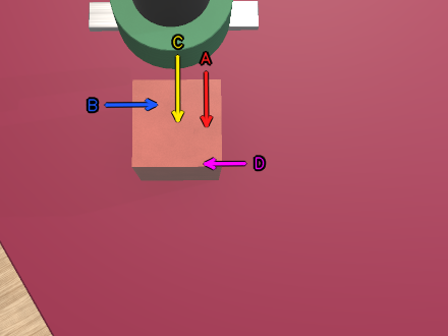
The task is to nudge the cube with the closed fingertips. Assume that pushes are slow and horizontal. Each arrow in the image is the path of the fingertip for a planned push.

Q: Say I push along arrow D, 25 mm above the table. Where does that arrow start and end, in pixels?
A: From [244, 163] to [205, 163]

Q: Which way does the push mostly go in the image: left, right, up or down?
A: left

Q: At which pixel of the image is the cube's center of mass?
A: [178, 133]

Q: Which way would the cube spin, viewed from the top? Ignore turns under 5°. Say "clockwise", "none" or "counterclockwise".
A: clockwise
